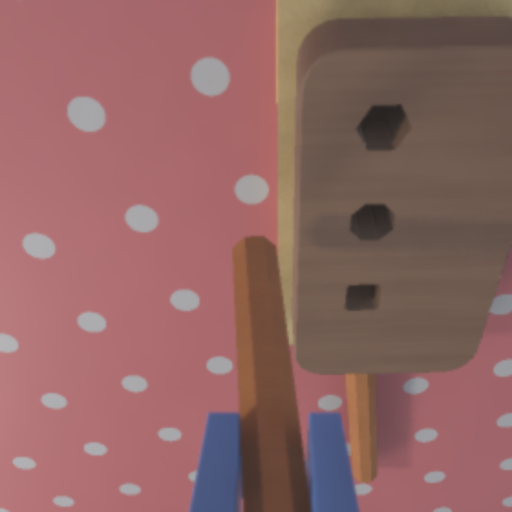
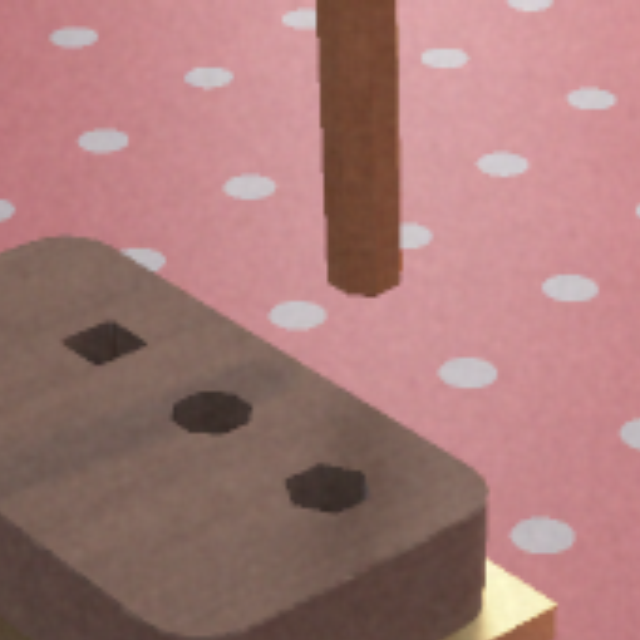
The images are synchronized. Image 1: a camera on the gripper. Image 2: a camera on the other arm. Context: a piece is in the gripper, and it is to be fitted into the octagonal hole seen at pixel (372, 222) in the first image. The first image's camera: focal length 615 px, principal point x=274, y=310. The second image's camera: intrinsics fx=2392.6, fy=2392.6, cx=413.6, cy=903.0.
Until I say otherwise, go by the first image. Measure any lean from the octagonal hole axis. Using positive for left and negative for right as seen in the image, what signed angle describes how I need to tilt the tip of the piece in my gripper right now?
-3°
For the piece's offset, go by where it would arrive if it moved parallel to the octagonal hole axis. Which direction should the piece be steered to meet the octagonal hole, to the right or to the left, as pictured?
It should be steered to the right.
